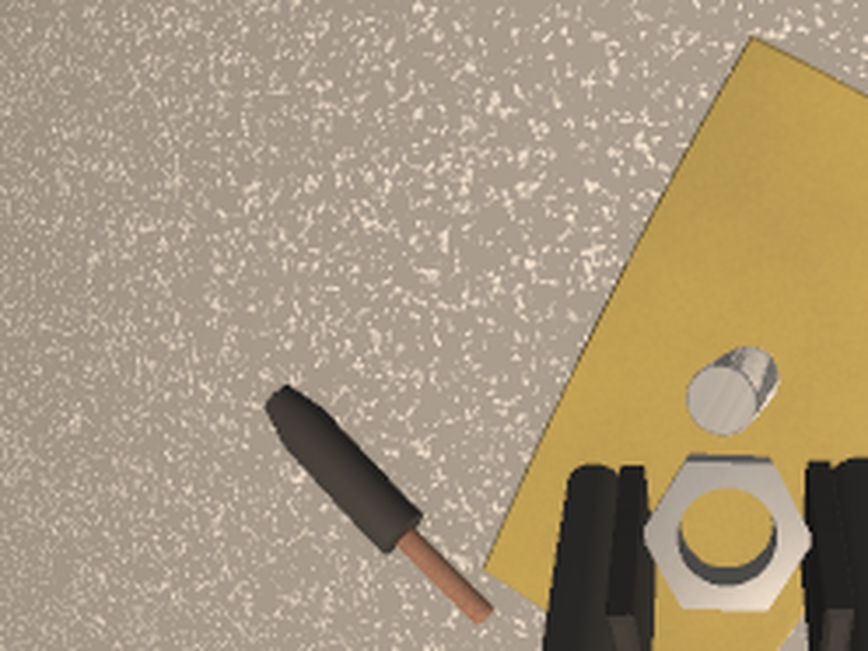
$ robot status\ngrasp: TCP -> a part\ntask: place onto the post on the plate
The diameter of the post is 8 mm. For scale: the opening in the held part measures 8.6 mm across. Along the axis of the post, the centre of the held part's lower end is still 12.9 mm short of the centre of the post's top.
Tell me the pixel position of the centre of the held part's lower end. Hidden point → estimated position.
(726,523)
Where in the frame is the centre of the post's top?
(720,400)
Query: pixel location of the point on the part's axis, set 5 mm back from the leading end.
(727,533)
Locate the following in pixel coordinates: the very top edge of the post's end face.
(720,364)
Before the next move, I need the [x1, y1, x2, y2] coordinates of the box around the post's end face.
[685, 365, 756, 435]
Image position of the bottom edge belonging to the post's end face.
(721,435)
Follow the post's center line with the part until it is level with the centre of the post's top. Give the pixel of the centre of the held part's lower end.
(752,483)
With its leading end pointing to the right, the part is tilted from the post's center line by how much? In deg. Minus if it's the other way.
-12
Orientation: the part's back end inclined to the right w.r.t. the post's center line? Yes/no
Yes
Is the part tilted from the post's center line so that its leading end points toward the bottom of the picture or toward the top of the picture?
Down
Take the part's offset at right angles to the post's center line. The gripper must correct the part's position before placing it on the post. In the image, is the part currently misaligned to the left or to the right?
To the right
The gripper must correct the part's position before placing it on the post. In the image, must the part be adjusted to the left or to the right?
To the left
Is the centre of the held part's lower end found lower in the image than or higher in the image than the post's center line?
Lower
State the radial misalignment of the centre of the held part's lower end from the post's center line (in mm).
9.6 mm
